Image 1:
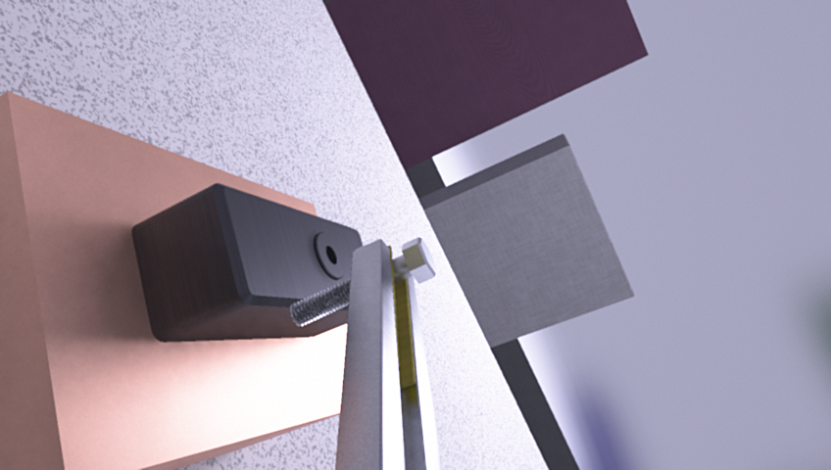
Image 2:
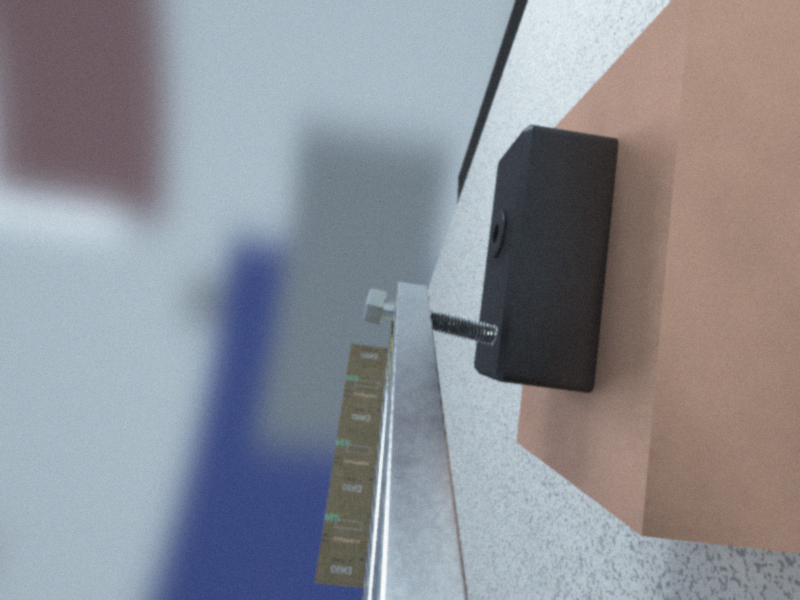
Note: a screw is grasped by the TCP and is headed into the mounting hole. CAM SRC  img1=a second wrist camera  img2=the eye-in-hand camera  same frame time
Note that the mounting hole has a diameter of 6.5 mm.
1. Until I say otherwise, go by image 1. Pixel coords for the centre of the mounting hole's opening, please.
(331, 255)
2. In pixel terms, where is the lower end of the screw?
(295, 315)
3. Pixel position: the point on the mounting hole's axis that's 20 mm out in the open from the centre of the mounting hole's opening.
(386, 230)
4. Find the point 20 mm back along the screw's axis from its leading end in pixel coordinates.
(365, 284)
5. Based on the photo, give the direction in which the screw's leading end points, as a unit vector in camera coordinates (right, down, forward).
[-0.90, 0.41, 0.17]
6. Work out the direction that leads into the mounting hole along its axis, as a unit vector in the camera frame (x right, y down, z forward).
[-0.88, 0.38, 0.28]
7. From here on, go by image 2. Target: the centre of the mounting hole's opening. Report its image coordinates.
(495, 233)
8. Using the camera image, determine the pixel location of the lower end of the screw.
(494, 335)
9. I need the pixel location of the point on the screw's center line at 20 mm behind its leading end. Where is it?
(425, 319)
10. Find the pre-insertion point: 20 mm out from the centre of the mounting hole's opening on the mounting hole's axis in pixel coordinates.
(436, 225)
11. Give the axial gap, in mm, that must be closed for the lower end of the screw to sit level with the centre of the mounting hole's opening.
2.3 mm
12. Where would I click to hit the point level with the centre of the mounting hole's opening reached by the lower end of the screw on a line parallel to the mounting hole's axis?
(502, 336)
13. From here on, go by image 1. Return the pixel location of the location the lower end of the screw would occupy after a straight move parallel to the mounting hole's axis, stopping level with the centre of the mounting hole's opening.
(288, 318)
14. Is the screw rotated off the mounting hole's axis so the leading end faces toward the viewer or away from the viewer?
toward
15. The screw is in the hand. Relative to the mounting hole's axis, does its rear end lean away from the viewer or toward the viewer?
away
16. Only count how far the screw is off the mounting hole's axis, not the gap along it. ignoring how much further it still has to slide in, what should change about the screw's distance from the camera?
make it farther
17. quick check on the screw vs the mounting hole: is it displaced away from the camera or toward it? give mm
toward the camera, 38.8 mm
